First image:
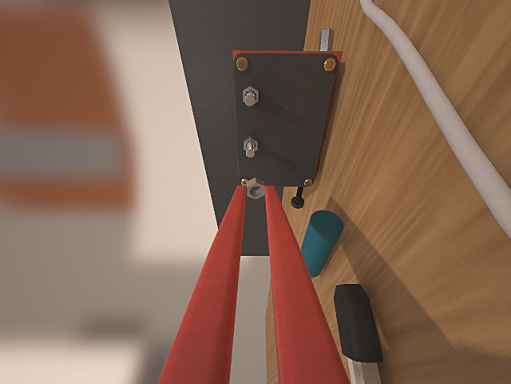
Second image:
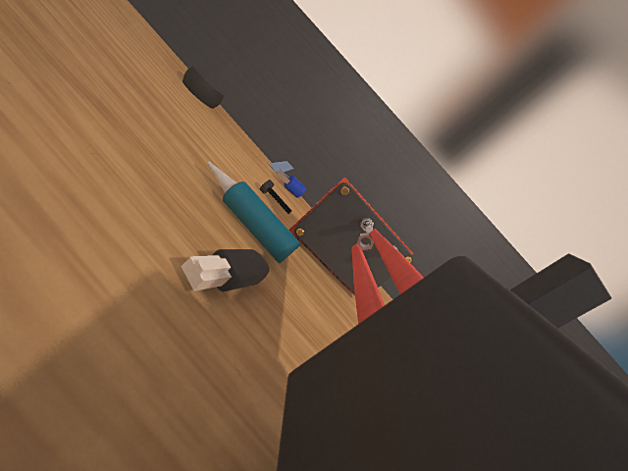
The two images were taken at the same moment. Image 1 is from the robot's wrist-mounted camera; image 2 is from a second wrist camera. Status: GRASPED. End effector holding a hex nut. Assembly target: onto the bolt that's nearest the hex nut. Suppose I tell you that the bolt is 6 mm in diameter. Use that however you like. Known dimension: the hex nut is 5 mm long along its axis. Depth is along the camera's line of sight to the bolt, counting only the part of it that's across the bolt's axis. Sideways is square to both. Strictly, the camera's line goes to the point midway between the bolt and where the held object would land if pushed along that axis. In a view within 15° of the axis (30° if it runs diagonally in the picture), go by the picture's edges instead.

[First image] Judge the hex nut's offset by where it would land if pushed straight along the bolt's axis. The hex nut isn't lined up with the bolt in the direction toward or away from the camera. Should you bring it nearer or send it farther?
Nearer
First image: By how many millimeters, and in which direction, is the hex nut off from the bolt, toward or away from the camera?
5.4 mm away from the camera
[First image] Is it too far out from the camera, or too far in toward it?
Too far out from the camera, 5.4 mm.
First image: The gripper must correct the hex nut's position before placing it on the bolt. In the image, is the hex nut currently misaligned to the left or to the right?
To the right
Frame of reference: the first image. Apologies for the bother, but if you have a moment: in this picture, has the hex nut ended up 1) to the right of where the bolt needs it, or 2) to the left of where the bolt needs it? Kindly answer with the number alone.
1
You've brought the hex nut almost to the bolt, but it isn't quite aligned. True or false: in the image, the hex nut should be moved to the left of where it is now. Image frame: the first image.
True
